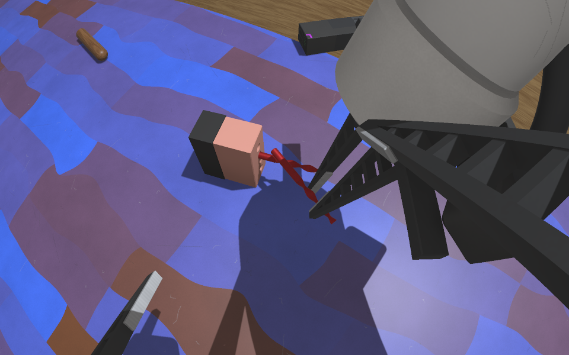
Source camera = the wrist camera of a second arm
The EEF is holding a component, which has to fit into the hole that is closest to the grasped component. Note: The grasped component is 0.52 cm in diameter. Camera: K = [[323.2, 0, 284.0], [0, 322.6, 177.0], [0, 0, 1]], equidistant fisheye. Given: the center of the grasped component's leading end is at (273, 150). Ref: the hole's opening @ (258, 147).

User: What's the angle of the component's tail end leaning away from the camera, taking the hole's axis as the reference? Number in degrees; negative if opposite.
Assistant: -11

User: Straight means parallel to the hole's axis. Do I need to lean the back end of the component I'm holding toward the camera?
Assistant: No.

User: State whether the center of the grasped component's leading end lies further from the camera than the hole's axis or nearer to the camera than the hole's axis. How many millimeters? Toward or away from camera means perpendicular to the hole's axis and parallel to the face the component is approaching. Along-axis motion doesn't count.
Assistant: Unclear from this view: somewhere between 13 mm nearer and 0 mm. I'd look again from closer, or from another side.

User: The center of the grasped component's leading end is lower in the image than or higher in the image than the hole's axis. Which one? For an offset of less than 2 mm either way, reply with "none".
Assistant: none

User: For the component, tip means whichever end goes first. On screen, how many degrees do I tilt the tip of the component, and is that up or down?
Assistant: 33°, down
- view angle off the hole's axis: 77 degrees
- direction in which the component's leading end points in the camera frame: [-0.62, -0.75, 0.22]
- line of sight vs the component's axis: 72 degrees
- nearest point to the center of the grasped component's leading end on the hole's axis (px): (273, 151)
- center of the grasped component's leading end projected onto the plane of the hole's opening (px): (258, 146)
